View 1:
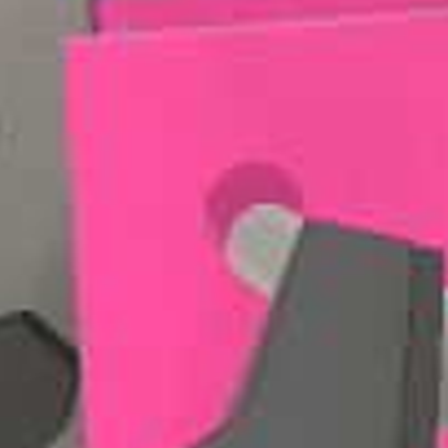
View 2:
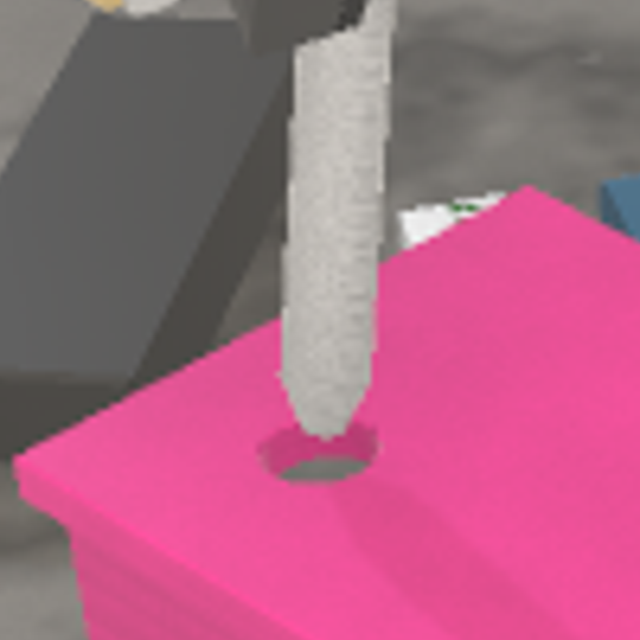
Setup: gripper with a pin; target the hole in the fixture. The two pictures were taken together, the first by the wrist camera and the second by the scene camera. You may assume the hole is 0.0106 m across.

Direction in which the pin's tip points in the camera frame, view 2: [-0.11, 0.91, 0.40]
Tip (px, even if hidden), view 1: [250, 234]
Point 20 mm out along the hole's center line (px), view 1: [253, 284]
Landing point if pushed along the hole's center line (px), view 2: [326, 456]

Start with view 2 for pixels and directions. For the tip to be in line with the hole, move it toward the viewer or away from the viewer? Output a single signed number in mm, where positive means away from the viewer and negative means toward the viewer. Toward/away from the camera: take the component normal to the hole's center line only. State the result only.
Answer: 1.4

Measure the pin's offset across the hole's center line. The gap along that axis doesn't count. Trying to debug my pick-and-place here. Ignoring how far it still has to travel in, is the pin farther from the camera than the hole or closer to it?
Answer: Closer

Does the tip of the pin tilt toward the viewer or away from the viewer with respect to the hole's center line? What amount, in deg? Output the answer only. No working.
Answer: 16° toward
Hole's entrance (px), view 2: [319, 448]
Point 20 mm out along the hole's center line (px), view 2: [292, 253]
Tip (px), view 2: [322, 430]

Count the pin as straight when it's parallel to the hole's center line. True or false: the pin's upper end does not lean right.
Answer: false
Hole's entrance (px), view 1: [253, 213]
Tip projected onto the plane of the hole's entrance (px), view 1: [250, 226]
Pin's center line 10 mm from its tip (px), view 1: [281, 253]

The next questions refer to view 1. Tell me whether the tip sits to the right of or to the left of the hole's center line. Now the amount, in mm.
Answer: 0.3 mm left
